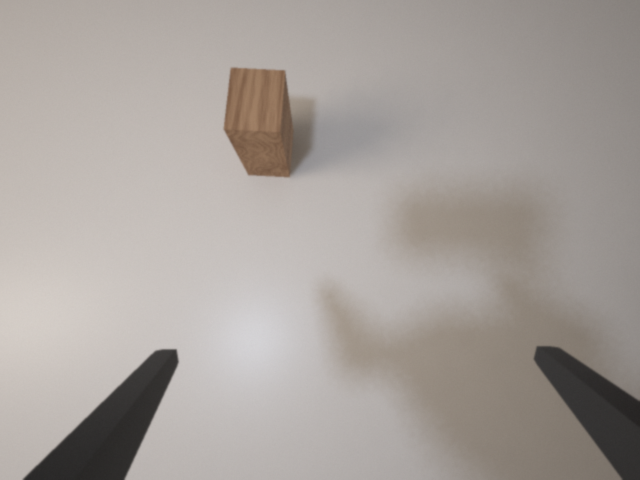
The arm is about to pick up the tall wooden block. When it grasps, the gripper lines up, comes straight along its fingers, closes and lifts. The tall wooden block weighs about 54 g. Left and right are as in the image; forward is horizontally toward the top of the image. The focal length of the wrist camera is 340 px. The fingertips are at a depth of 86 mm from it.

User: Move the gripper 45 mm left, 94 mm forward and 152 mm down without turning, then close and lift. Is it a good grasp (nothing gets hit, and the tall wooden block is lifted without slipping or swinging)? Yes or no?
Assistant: No

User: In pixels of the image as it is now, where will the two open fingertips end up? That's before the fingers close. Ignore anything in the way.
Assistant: (209, 191) and (330, 191)
